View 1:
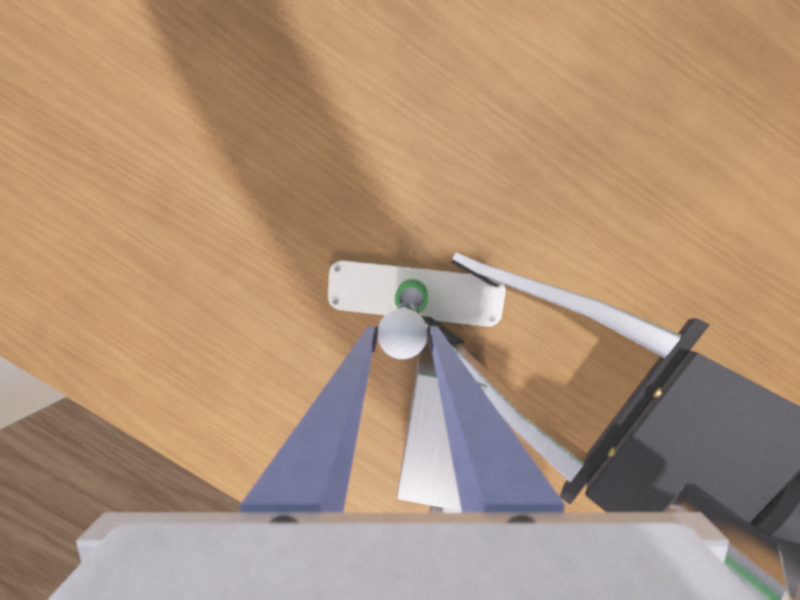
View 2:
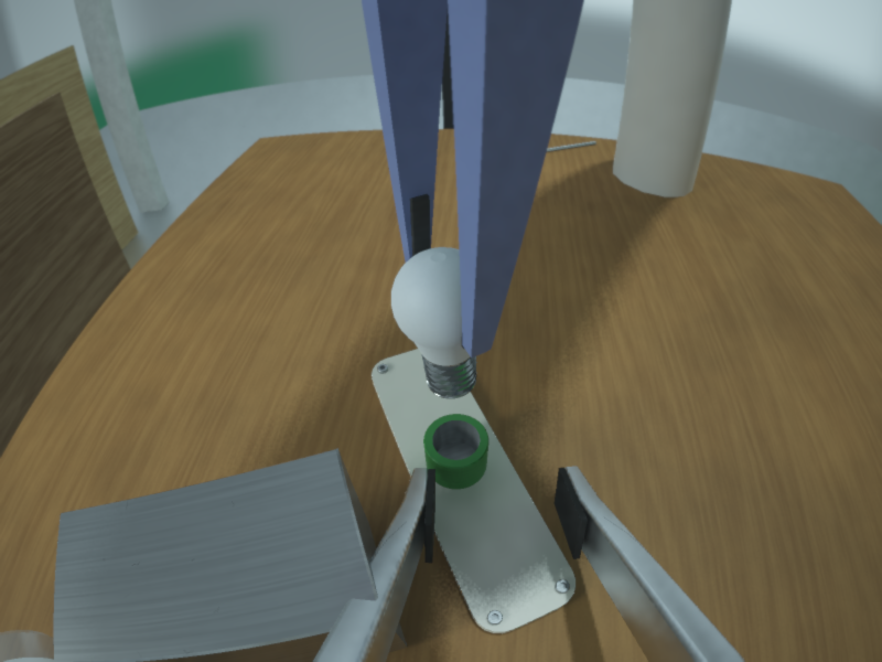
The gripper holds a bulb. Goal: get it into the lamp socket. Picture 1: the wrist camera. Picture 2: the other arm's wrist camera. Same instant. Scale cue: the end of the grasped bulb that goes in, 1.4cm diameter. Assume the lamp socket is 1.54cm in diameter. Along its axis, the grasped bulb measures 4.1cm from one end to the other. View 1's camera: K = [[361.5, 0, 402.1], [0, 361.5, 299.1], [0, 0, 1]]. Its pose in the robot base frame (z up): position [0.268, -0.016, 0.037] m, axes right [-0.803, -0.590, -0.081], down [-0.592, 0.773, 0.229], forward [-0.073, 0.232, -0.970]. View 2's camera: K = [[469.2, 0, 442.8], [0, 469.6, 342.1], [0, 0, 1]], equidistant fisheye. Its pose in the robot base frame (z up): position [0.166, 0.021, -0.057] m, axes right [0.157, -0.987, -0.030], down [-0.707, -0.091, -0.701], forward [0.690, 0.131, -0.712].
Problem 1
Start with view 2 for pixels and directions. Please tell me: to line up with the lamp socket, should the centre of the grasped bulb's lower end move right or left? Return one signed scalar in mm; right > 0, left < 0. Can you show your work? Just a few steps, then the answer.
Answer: Leading end at (451, 380), lamp socket at (456, 439)
Gap along the axis ≈ 30.7 mm
Pushed straight in, it lands at (453, 440)
Its miss has a component of 2.8 px left
Scale that way ≈ 3.09 px/mm
Offset = 2.8 / 3.09 = 0.9 mm
Answer: 0.9

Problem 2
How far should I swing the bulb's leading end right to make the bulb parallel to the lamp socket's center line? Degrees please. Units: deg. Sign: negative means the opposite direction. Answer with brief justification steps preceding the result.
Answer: Leading end at (451, 380)
30 mm back along its center line: (442, 295)
If it were straight, that would be at (449, 294)
The difference has a component of 7.1 px left
At about 4.41 px/mm, that's 7.1 / 4.41 = 1.6 mm
Its tail end leans asin(1.6 / 30) = 3° that way, so its leading end points right
Answer: -3
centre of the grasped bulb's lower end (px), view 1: (407, 314)
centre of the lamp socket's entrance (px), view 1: (410, 299)
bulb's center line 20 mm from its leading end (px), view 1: (404, 326)
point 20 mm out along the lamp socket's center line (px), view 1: (408, 307)
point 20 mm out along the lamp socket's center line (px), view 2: (455, 402)
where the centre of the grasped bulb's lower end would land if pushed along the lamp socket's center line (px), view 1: (410, 301)
